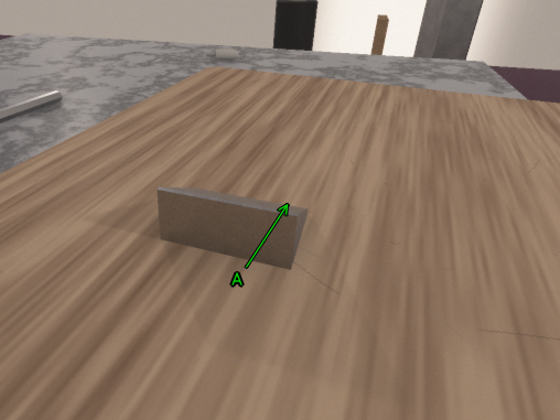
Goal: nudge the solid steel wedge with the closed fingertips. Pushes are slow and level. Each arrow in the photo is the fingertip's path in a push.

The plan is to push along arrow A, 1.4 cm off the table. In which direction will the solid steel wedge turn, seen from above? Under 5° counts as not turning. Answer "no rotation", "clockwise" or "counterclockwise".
counterclockwise
